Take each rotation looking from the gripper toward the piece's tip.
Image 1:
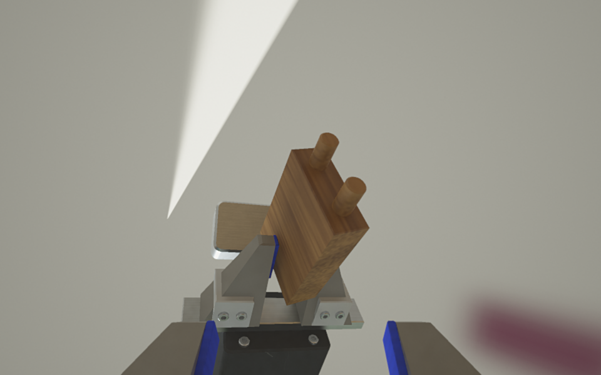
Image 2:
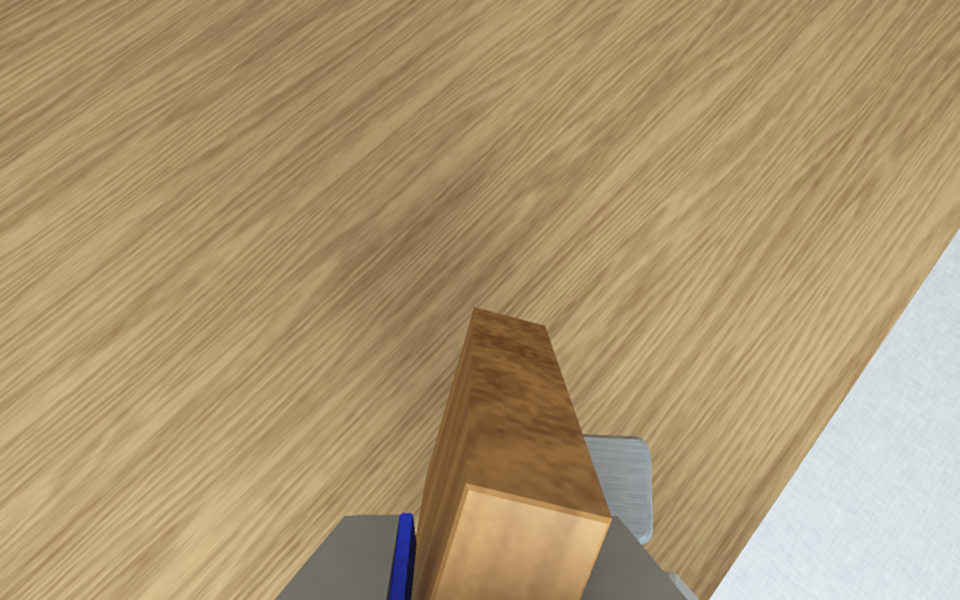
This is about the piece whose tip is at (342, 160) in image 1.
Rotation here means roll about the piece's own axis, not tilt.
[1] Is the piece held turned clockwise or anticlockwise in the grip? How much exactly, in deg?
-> clockwise, 15.5 degrees
